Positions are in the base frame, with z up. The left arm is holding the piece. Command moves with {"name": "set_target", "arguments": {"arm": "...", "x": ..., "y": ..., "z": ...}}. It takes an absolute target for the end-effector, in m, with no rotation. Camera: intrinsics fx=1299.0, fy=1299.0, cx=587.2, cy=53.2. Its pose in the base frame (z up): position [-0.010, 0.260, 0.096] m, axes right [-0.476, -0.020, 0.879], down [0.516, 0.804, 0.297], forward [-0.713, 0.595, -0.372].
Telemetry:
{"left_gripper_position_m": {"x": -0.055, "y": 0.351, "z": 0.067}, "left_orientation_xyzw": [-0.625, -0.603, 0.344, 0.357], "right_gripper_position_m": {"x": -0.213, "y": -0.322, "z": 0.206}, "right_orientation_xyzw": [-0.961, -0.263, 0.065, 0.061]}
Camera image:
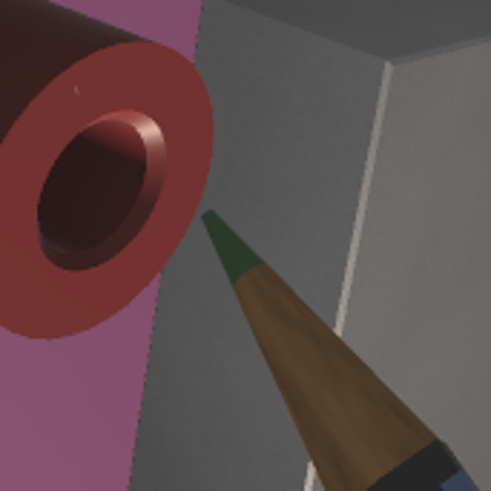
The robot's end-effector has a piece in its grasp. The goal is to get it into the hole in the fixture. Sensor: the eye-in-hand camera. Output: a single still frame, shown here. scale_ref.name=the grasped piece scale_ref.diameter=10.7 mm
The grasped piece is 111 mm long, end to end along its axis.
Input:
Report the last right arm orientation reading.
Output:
[-0.961, -0.263, 0.065, 0.061]

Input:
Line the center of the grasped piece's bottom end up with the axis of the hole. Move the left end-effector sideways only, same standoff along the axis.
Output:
{"name": "set_target", "arguments": {"arm": "left", "x": -0.054, "y": 0.352, "z": 0.067}}

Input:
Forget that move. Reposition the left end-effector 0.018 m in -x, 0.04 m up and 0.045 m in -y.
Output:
{"name": "set_target", "arguments": {"arm": "left", "x": -0.073, "y": 0.306, "z": 0.107}}
